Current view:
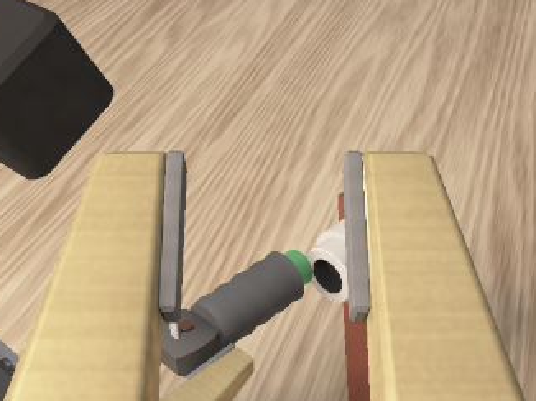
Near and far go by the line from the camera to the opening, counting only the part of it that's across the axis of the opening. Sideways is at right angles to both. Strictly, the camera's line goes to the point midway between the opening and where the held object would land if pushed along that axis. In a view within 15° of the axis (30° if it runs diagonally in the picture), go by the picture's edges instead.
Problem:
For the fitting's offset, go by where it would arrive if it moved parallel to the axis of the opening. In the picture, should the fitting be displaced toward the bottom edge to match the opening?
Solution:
Yes

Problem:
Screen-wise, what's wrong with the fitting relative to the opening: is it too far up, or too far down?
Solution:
It's too far up on the screen.

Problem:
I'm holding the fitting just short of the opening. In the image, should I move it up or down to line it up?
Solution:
down

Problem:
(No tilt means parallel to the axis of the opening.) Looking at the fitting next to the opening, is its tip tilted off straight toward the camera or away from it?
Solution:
Its tip is tilted off toward the camera.

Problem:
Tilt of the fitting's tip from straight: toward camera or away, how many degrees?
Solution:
Toward, 2°

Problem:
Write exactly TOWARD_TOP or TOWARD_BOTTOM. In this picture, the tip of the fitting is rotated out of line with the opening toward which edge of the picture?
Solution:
TOWARD_BOTTOM

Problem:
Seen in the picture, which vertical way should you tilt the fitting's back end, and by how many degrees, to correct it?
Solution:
Down, 2°

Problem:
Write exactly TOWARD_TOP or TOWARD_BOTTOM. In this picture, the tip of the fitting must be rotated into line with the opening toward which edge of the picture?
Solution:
TOWARD_TOP
